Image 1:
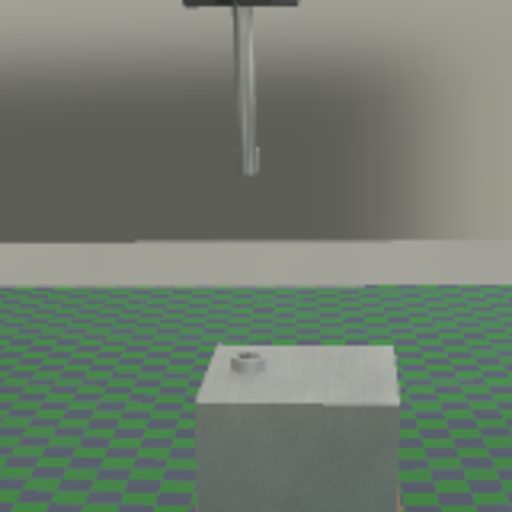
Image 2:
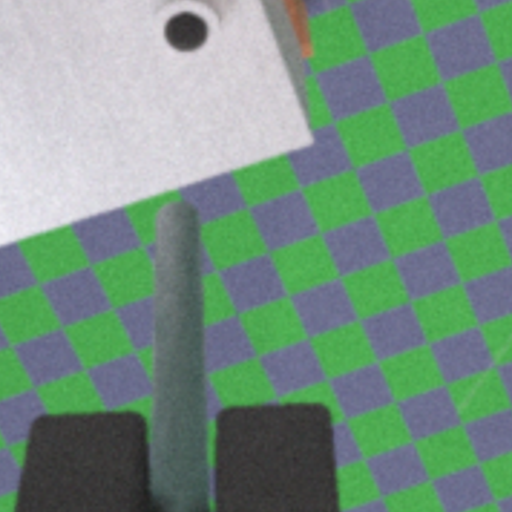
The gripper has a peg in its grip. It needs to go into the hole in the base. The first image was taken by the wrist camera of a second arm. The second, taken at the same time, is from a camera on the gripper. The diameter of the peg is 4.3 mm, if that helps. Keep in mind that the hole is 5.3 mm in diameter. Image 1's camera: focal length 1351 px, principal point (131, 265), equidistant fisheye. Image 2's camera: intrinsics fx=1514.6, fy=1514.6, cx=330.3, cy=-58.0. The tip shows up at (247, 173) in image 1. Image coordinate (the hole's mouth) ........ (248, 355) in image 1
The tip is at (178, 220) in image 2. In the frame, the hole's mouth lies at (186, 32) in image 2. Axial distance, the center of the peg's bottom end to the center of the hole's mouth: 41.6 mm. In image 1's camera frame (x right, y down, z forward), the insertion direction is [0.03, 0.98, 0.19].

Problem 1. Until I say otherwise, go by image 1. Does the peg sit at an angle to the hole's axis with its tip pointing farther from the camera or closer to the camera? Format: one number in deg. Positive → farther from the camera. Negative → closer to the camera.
-1

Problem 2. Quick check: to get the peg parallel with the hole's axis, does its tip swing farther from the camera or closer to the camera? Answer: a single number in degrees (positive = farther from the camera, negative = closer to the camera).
1

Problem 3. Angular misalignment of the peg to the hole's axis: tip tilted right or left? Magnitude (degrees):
right, 1°

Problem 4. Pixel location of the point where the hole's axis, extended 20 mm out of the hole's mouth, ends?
(248, 269)

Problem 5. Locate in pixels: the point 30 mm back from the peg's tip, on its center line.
(243, 37)

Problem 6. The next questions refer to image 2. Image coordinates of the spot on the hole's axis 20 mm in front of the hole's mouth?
(183, 110)

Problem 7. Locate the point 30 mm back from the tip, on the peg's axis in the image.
(179, 437)

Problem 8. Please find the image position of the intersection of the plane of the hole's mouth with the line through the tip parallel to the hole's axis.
(185, 35)

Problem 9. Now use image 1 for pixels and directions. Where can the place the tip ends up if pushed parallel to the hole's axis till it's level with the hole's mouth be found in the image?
(250, 355)

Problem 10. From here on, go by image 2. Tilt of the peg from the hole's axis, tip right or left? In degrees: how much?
left, 1°

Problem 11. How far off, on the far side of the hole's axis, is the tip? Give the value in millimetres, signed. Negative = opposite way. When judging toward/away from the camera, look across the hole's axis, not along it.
0.4
